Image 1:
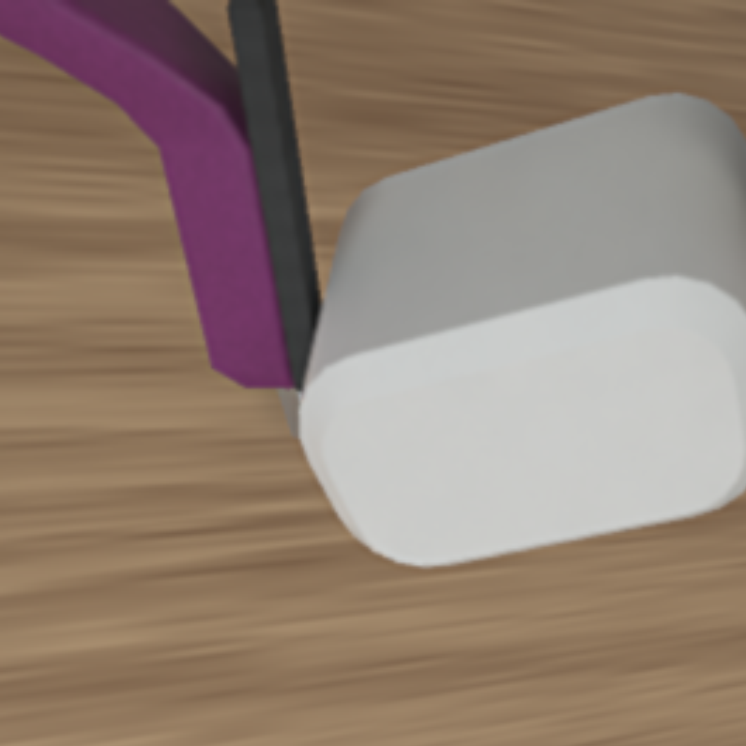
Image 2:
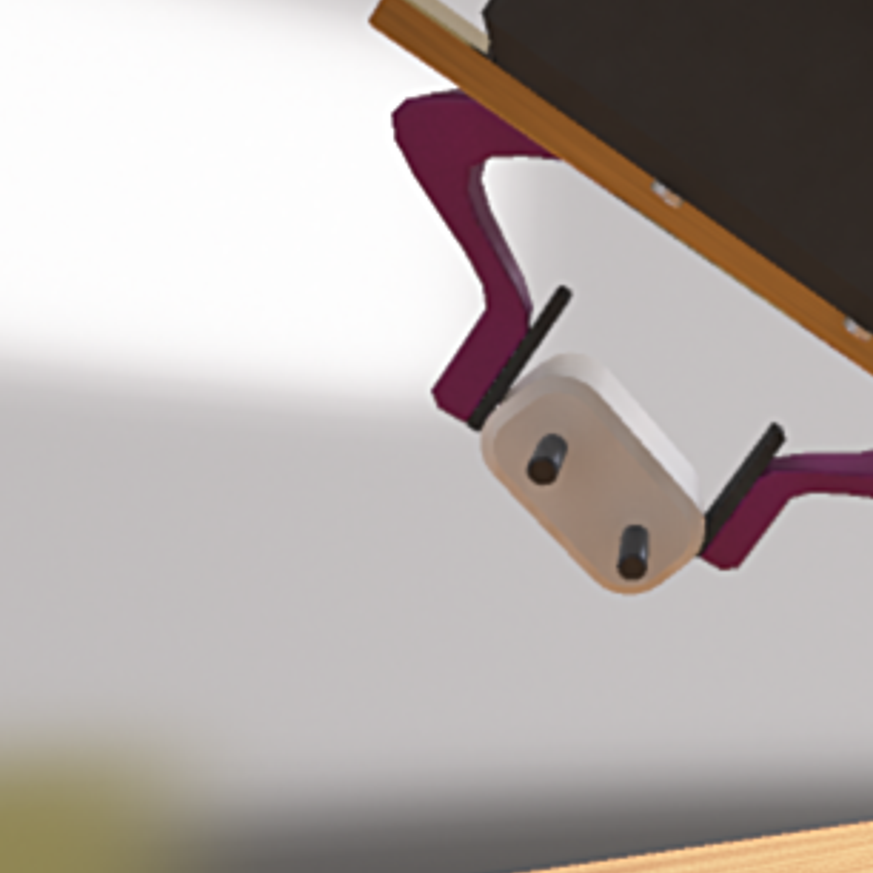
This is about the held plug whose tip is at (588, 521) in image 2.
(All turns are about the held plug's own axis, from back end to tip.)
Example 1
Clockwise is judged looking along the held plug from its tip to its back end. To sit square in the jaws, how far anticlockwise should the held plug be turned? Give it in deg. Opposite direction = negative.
17
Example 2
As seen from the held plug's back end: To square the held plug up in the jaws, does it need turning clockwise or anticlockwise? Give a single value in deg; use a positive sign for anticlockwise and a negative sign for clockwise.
-17
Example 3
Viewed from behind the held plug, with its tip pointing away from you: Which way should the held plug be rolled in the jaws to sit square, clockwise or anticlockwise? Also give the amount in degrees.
clockwise, 17°
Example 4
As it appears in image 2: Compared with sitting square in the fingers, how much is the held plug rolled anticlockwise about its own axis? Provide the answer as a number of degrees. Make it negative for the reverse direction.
-17
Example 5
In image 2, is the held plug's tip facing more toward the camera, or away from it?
toward
